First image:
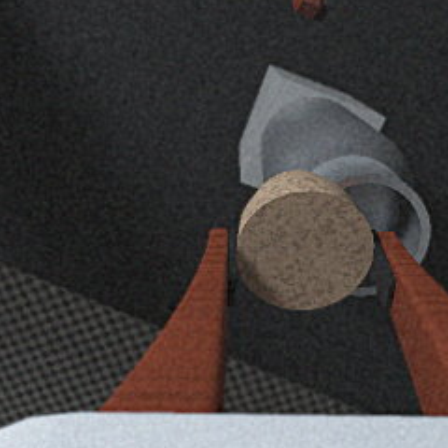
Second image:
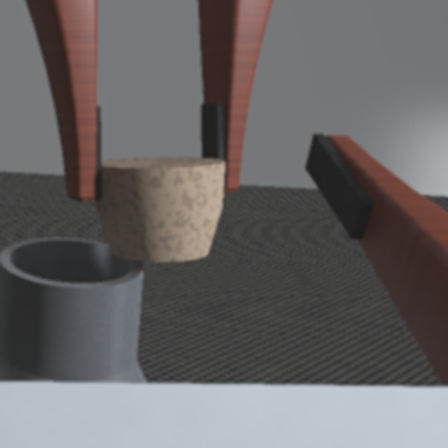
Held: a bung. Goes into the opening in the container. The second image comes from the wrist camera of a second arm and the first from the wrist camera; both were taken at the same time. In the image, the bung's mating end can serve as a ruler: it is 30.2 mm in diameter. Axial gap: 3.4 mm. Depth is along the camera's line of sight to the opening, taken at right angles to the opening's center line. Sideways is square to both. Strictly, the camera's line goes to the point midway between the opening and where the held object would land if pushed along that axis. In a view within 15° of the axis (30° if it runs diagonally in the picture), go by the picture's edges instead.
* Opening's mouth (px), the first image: (365, 237)
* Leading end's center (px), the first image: (295, 211)
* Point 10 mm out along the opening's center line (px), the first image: (373, 249)
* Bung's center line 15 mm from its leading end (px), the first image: (301, 238)
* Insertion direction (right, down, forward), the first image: [0.00, -0.33, 0.94]
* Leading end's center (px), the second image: (158, 251)
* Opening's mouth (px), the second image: (70, 260)
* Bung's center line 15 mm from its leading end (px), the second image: (157, 191)
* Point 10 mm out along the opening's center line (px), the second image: (72, 221)
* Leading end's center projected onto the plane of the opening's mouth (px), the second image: (157, 265)
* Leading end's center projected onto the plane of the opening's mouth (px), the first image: (294, 207)
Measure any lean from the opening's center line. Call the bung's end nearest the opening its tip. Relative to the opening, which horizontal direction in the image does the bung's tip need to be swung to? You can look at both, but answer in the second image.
Left
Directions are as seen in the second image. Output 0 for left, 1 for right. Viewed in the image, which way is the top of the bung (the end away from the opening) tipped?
0
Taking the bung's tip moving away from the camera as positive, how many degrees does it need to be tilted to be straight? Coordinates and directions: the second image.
8°
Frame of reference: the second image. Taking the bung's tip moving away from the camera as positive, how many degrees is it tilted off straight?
-8°
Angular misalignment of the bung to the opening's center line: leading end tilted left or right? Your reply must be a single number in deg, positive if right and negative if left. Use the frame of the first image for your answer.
4
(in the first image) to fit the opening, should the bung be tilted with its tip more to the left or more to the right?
left
